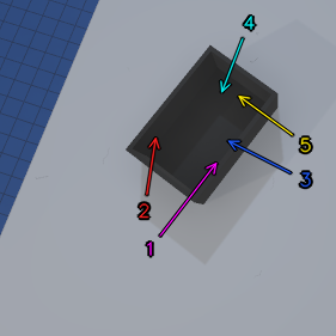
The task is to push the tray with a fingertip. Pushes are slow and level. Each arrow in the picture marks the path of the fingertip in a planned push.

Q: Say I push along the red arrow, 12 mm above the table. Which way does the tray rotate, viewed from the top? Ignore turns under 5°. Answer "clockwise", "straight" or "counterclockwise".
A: clockwise
